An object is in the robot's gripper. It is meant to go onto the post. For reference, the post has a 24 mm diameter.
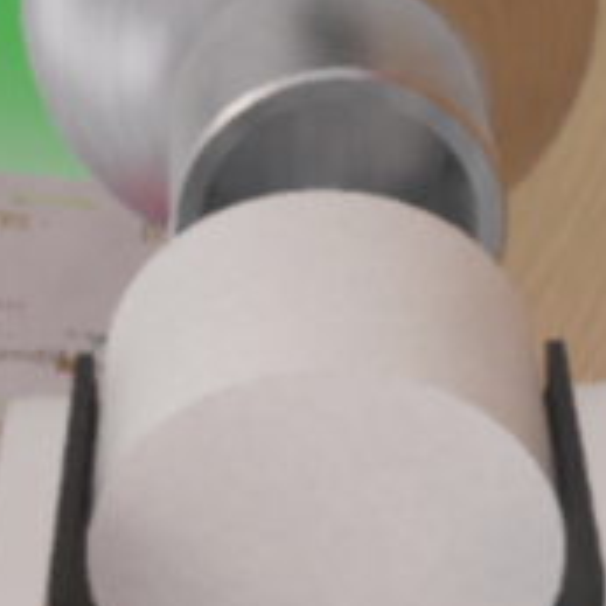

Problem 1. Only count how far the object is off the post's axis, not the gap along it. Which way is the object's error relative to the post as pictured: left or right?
Left
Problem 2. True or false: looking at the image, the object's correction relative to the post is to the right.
True
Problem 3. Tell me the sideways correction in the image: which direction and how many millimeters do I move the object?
Right, 2.3 mm
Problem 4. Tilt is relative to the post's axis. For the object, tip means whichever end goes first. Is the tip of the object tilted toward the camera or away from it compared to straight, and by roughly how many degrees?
Toward the camera, 7°
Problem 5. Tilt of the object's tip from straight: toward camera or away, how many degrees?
Toward, 7°
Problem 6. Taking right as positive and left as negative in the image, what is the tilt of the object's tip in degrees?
2°
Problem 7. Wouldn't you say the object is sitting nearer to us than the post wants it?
No
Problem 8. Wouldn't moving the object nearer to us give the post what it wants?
Yes
